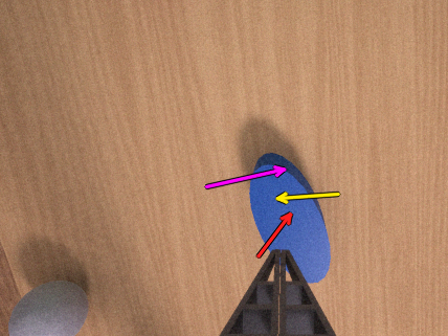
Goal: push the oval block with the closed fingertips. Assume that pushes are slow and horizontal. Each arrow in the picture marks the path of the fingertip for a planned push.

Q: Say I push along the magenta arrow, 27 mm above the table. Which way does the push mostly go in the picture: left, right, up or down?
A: right

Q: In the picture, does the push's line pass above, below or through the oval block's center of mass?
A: Above it

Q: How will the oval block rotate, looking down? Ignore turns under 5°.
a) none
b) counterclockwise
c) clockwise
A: c
